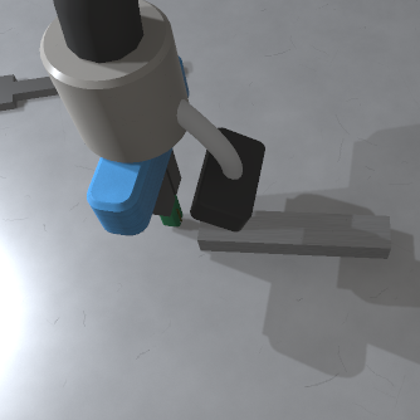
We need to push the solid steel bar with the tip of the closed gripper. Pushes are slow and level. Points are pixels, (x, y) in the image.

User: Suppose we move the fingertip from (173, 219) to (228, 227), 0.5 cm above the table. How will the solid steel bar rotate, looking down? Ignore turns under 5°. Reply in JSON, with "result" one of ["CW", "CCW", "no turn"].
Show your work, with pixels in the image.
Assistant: In the image, it goes mostly right.
The center of mass is at (294, 233).
The push's line passes through the center of mass.
Pushing right, through the center of mass, slides it with almost no turn.
Answer: {"result": "no turn"}
